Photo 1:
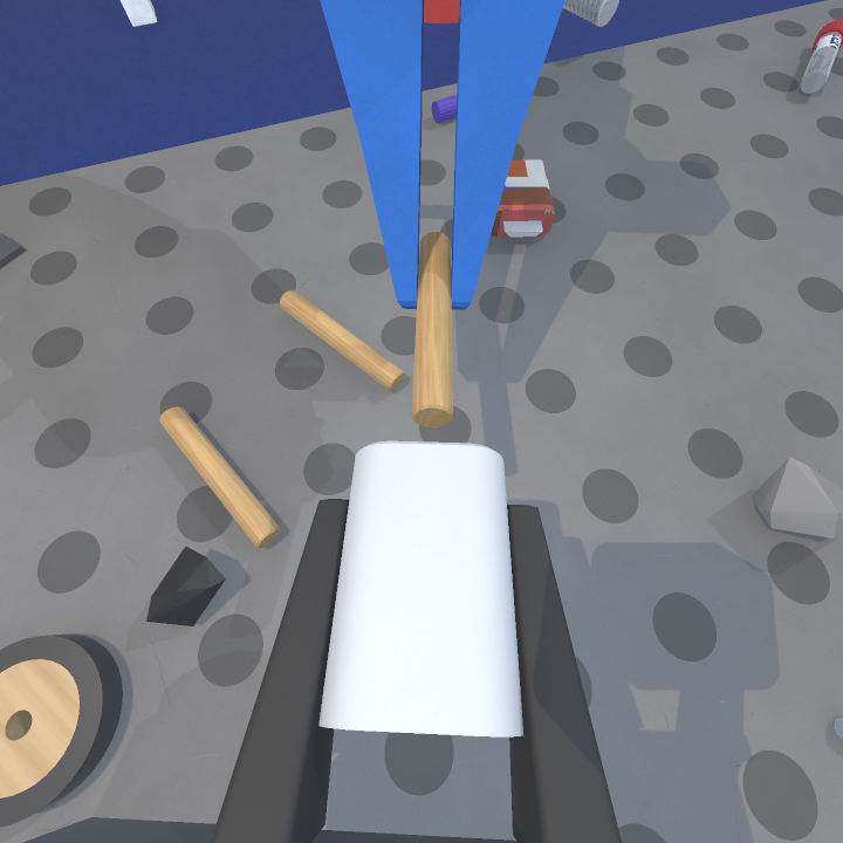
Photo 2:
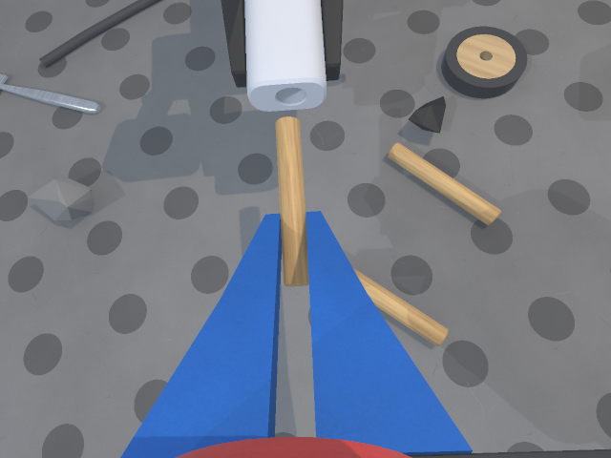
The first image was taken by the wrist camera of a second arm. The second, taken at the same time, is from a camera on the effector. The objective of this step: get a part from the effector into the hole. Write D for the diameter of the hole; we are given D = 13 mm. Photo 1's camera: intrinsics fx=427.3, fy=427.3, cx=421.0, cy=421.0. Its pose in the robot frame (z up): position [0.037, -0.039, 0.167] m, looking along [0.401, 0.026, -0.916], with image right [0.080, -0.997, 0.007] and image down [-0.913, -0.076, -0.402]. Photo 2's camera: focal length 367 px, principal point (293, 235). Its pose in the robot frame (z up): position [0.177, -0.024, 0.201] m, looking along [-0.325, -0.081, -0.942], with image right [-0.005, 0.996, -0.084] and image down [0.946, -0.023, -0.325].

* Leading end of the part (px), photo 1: (432, 418)
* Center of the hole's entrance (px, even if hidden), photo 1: (422, 462)
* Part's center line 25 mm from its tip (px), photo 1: (433, 343)
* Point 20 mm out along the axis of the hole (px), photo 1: (425, 394)
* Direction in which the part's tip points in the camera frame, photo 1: [-0.03, 0.85, -0.53]
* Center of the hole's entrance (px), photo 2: (291, 97)
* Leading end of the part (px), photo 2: (287, 121)
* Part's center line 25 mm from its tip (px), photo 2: (290, 177)
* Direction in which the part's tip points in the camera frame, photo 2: [-0.06, -0.98, 0.19]
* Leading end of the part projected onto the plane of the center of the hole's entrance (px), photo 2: (286, 96)
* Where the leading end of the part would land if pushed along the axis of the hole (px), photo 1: (431, 461)
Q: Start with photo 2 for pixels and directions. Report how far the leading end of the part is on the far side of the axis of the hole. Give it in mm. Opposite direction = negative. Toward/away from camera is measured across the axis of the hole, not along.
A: -1
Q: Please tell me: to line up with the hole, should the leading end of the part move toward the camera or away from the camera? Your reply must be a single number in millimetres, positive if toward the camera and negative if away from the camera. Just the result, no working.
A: -1
